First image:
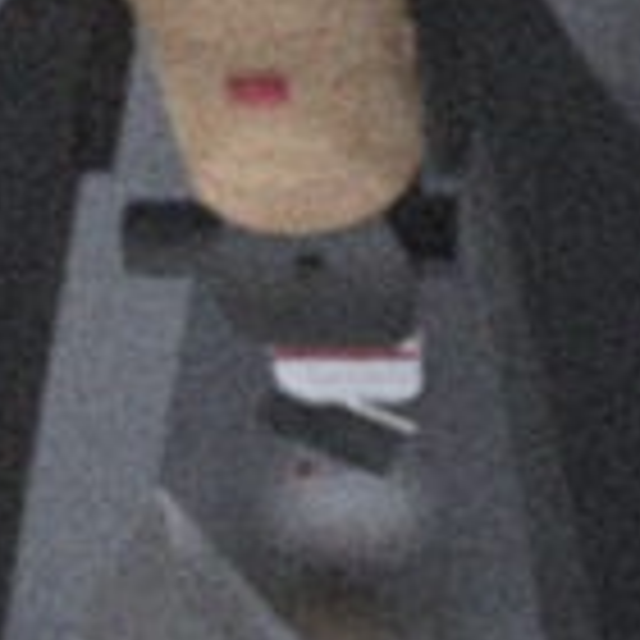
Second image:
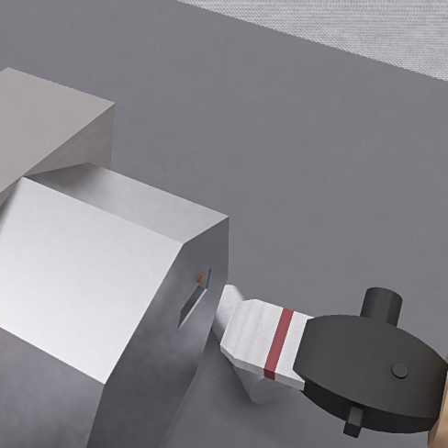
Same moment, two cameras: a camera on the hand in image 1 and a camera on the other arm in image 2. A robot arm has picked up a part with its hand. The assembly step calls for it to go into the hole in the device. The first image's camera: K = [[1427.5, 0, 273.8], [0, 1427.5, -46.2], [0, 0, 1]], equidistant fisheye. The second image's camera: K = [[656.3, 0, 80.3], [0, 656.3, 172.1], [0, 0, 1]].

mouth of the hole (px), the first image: [332, 425]
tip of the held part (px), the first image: [355, 384]
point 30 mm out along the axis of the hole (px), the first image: [328, 283]
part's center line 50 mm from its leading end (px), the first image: [294, 109]
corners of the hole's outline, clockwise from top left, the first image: [284, 374], [410, 428], [383, 477], [254, 420]
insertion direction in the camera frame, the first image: [0.05, 0.74, 0.67]
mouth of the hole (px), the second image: [194, 299]
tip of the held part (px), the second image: [228, 326]
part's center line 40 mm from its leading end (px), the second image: [415, 389]
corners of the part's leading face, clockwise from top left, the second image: [235, 302], [236, 309], [221, 350], [220, 344]
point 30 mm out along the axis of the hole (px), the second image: [318, 355]
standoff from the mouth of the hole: 9.8 mm
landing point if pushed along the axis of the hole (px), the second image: [189, 308]
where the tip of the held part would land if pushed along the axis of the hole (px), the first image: [356, 425]
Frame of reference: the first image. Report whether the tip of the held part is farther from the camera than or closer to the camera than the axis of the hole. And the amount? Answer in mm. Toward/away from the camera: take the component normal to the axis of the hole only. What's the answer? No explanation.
closer, 0.1 mm
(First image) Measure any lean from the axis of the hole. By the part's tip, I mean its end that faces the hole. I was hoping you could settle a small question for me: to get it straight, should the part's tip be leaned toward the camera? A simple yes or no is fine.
Yes
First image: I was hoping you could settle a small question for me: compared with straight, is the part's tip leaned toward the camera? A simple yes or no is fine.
No
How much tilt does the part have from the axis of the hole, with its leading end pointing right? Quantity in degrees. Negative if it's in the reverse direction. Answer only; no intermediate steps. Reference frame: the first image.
+5.8
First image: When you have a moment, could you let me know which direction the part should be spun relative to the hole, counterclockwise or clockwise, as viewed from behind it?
Clockwise
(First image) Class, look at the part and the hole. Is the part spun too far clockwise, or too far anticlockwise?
anticlockwise
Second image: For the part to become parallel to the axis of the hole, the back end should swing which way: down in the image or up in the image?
down
